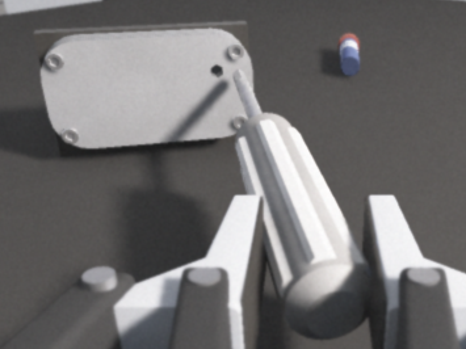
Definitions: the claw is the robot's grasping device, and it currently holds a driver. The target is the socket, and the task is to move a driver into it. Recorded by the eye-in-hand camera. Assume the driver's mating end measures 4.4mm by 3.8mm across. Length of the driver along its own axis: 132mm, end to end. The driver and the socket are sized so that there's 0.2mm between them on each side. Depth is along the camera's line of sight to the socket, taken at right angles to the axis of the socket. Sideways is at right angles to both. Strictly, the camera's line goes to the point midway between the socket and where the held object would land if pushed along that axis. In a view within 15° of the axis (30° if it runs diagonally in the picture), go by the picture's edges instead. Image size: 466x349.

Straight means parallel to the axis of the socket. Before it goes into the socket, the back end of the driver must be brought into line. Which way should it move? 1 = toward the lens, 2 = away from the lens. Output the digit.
1
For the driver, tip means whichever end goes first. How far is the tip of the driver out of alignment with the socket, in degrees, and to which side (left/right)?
3 degrees, right
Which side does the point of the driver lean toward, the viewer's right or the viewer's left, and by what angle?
The viewer's right, 3°
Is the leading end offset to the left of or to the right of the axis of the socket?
Right
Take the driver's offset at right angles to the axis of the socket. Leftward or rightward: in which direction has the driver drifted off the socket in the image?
Rightward
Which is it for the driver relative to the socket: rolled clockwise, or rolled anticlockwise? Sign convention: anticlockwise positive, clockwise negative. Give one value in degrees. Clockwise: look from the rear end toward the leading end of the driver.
0
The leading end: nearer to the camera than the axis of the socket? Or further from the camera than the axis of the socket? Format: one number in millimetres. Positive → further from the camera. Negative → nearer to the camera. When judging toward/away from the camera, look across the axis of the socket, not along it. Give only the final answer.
3
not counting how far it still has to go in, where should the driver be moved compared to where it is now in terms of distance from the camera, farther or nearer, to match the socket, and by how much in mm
nearer, 3 mm
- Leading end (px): (238, 75)
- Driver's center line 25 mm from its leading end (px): (248, 99)
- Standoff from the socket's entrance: 5 mm
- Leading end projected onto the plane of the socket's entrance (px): (236, 71)
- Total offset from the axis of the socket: 7 mm
